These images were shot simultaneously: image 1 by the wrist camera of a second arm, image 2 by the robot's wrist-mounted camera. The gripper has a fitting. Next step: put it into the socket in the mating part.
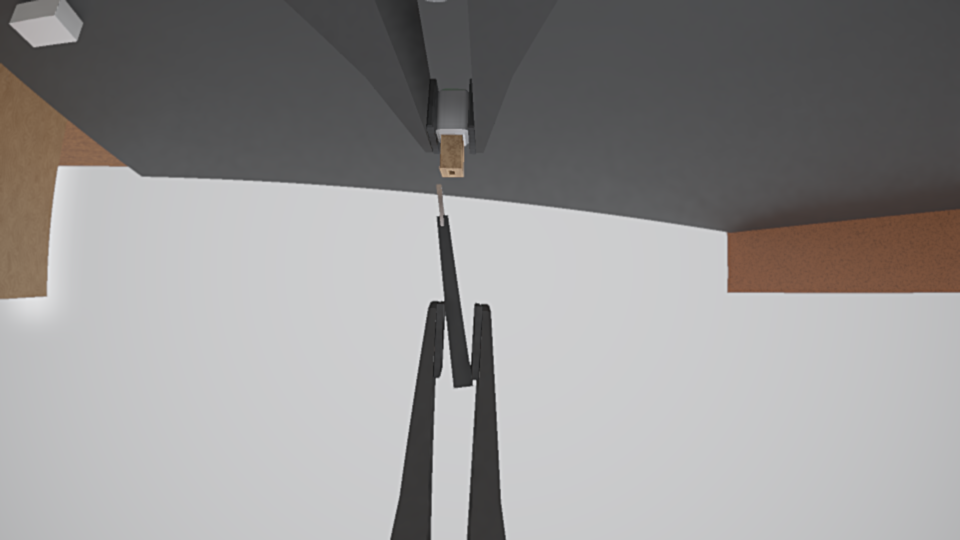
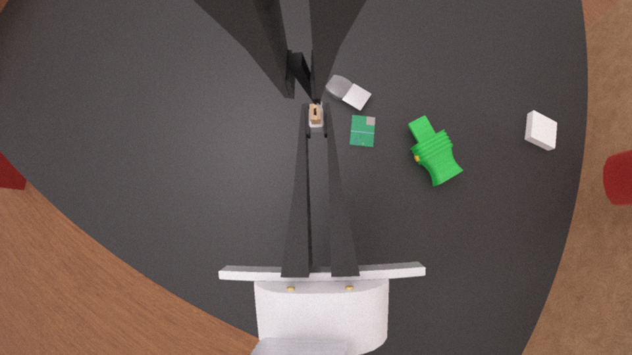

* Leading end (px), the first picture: (439, 186)
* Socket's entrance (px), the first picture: (451, 172)
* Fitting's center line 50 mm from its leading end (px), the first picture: (460, 359)
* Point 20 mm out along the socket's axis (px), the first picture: (449, 242)
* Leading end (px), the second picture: (320, 107)
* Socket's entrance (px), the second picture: (315, 111)
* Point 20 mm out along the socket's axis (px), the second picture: (312, 99)
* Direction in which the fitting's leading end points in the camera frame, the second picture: [0.19, 0.12, 0.97]
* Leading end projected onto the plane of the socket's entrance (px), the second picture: (321, 109)
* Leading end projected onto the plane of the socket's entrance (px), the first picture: (439, 174)
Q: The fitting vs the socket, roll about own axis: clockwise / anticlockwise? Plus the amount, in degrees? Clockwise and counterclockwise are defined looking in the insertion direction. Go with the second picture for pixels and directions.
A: Unclear from this view: somewhere between 29° clockwise and 2° anticlockwise. I'd look again from closer, or from another side.
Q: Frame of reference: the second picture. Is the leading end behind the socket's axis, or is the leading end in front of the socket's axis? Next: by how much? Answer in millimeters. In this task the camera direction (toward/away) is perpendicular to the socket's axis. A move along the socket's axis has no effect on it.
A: Behind, 1.0 mm
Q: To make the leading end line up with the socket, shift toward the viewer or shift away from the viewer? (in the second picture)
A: Toward
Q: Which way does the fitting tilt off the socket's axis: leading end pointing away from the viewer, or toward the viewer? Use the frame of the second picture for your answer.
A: Toward
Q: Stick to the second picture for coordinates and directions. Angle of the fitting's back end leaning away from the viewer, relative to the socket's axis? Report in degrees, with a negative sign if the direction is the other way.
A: 2
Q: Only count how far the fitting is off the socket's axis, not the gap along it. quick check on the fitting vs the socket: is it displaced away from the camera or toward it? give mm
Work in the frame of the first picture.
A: away from the camera, 1.8 mm
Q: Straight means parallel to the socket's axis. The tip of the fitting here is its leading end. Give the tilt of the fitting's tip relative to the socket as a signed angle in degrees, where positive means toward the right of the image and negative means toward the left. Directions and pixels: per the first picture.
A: -8°
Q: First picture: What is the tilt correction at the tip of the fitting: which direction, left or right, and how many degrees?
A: Right, 8°
